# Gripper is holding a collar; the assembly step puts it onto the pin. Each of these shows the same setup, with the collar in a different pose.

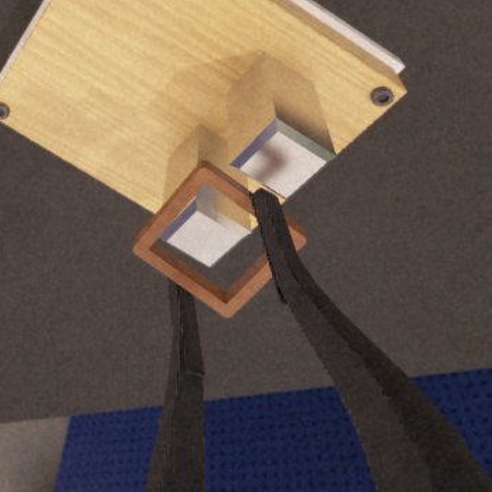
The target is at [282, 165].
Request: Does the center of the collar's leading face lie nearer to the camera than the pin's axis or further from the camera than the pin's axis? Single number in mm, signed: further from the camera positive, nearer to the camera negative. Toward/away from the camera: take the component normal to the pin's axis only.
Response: 11.1
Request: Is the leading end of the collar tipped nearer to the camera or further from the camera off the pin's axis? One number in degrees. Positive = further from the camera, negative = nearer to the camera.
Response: 11.3
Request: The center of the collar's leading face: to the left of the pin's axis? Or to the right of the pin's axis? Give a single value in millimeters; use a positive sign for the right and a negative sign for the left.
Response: -18.1
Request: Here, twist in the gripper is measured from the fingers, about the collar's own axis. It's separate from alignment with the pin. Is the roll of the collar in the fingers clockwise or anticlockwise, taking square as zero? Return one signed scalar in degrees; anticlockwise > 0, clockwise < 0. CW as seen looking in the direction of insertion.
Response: 0.5

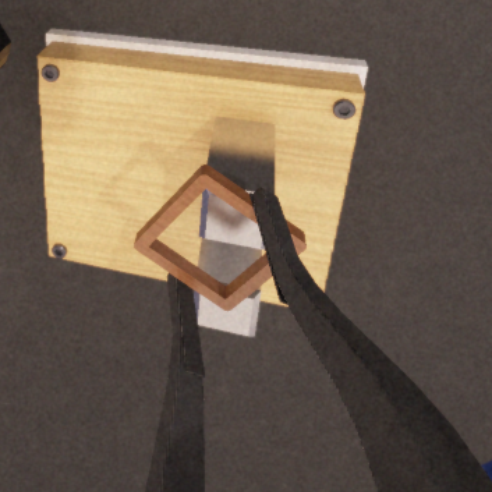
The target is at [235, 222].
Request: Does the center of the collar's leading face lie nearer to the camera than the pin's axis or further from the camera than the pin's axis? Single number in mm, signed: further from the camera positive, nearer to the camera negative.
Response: -5.7
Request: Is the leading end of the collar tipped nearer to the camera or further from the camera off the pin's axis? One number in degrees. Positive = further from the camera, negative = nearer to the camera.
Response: 0.5
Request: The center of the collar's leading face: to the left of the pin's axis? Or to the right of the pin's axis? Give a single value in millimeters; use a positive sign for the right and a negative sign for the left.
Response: -4.3
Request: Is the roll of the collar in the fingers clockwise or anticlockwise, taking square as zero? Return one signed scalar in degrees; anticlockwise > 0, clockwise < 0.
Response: 0.0
